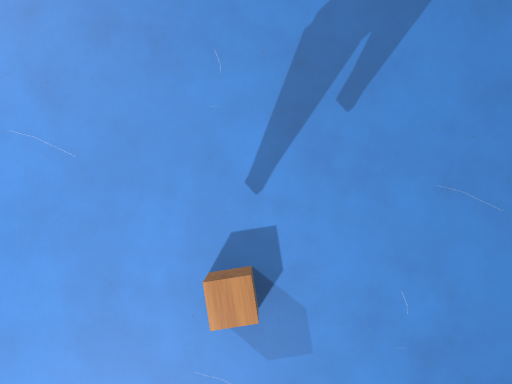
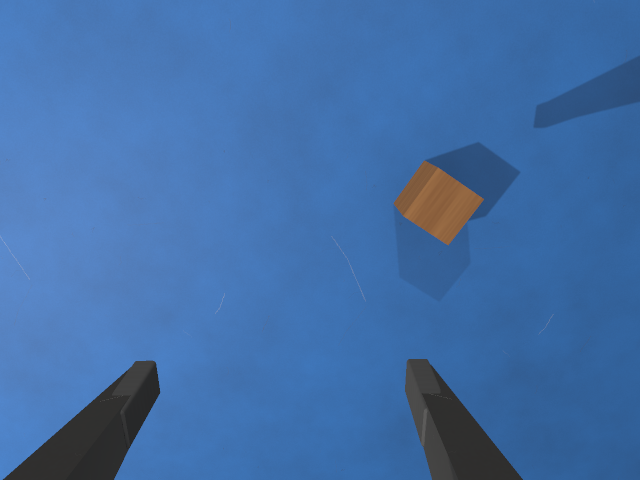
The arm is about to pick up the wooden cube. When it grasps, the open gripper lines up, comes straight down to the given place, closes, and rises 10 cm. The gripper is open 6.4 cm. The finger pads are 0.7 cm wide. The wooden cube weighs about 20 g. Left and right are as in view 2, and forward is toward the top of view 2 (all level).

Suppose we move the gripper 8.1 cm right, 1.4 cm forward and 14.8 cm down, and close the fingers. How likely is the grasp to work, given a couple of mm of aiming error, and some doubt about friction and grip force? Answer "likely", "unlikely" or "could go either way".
likely
